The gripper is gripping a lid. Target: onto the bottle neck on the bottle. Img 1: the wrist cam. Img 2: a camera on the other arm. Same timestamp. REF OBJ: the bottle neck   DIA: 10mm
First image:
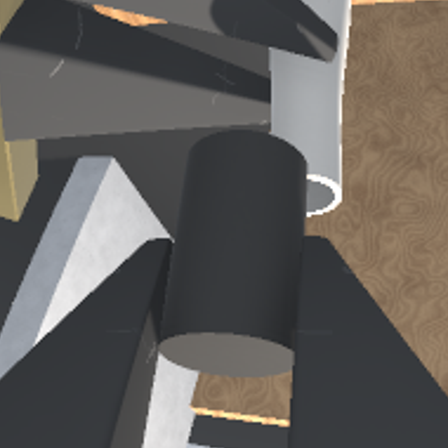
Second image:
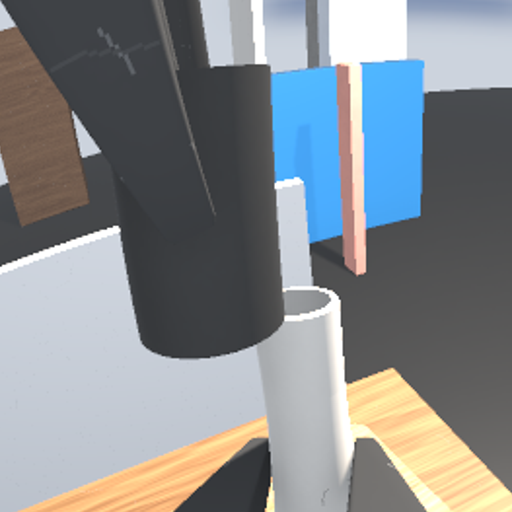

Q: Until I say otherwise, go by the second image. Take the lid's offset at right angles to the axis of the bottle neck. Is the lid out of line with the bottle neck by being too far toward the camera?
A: Yes
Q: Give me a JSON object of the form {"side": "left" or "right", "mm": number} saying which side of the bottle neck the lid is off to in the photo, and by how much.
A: {"side": "left", "mm": 9}
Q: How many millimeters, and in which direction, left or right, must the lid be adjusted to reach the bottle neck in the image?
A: 9 mm, right
